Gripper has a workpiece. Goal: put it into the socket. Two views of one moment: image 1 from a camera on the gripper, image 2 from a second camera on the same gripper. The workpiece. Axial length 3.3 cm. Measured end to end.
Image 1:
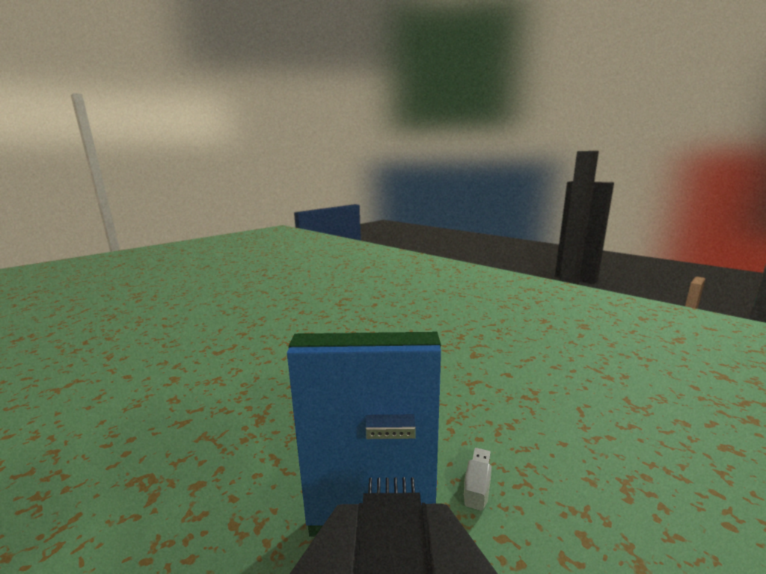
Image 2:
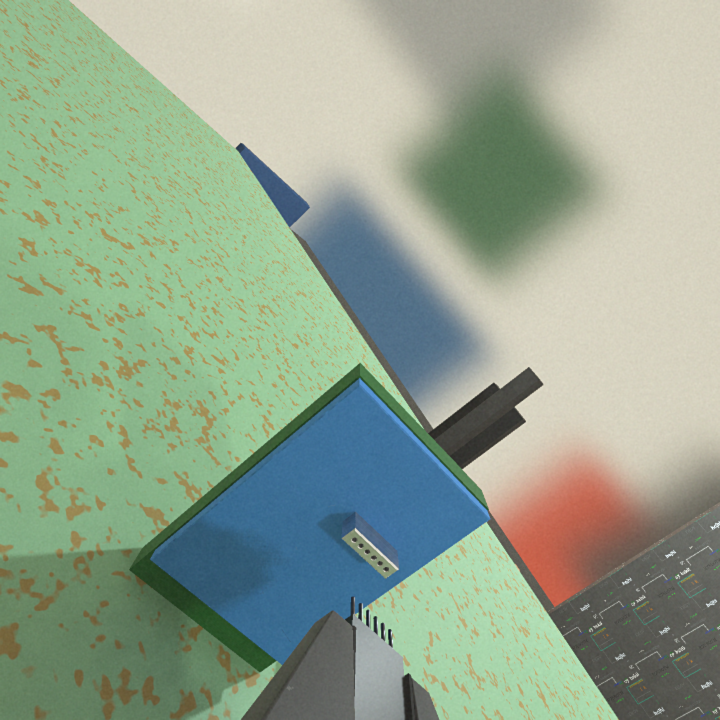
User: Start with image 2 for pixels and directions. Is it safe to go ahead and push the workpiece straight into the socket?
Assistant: Yes. It's lined up and straight, so push it straight in.
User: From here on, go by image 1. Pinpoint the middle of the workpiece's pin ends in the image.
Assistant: [391, 478]
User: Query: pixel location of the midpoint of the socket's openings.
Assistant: [390, 433]
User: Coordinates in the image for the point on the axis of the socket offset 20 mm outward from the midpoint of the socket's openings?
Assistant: [391, 478]
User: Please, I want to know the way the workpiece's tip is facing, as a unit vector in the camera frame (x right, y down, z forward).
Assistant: [0.01, -0.32, 0.95]
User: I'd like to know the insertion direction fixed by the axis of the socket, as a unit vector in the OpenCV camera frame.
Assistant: [0.01, -0.32, 0.95]
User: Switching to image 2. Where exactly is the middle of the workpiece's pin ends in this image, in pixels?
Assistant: [371, 614]
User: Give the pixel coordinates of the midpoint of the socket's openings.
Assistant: [370, 555]
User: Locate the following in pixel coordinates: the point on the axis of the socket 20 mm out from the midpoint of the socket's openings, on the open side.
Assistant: [371, 614]
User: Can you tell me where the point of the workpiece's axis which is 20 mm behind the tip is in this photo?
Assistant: [373, 696]
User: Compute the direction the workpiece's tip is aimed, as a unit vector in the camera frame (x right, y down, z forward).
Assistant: [0.01, -0.33, 0.95]
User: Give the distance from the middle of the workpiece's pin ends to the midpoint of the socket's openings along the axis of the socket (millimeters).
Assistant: 20.1 mm
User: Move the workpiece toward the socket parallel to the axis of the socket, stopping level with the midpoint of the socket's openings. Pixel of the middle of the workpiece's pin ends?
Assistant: [370, 554]
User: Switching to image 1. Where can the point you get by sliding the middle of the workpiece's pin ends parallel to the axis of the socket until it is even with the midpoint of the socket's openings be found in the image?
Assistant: [390, 433]
